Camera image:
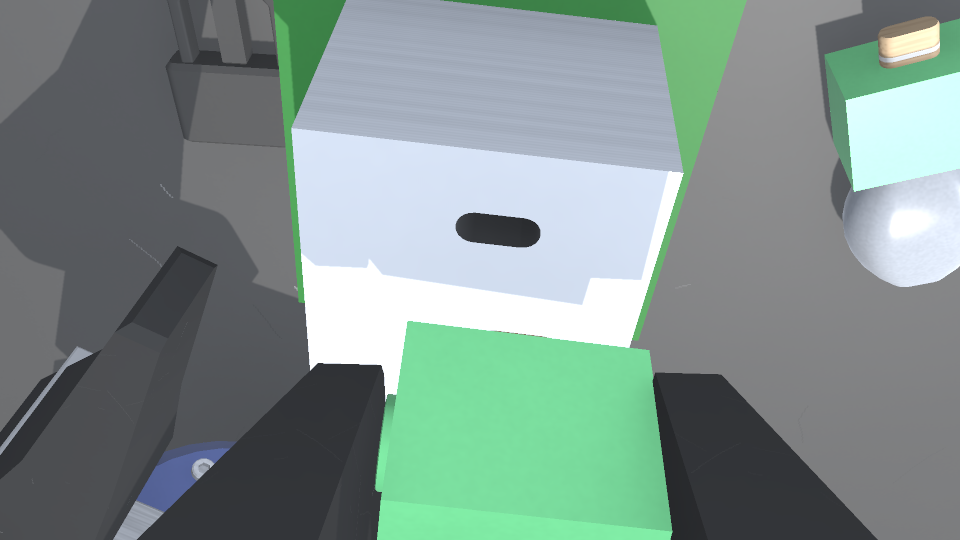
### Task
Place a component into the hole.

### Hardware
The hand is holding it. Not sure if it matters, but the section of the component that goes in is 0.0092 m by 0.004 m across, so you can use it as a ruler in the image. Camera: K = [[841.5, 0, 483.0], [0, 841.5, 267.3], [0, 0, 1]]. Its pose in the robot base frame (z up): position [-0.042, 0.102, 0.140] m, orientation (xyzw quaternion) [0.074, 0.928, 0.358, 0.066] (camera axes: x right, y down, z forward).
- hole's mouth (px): (498, 230)
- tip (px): (517, 345)
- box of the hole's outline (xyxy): [455, 212, 540, 247]
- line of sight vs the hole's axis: 40.1°
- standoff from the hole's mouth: 10 mm
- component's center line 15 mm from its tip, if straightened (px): (510, 462)
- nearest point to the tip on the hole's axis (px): (492, 294)
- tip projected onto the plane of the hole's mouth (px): (520, 280)
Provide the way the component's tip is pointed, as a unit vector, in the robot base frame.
[0.03, 0.00, -1.00]
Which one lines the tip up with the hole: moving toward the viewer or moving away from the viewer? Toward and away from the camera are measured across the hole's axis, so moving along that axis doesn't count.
toward
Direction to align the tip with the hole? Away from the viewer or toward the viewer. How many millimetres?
7 mm toward
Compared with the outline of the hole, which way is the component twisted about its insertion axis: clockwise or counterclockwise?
It's twisted clockwise.
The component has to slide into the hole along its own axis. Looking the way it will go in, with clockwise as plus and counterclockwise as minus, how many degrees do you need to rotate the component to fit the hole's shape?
-2.5°
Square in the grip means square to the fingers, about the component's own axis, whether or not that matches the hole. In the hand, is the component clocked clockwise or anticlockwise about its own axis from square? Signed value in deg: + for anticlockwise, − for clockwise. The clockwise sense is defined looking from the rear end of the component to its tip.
-8.4
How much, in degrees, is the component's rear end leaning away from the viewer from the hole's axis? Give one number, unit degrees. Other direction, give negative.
-0.5
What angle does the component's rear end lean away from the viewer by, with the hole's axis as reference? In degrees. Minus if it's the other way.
-0.5
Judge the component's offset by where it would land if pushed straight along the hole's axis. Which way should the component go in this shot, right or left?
It should go left.
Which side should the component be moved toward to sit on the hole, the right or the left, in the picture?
left
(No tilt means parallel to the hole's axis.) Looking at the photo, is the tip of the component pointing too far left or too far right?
It's pointing too far left.
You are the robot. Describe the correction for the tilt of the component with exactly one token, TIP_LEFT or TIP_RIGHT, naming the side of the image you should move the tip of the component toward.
TIP_RIGHT
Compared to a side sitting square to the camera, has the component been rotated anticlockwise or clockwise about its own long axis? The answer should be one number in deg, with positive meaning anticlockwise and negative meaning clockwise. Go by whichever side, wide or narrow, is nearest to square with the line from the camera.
-8.7
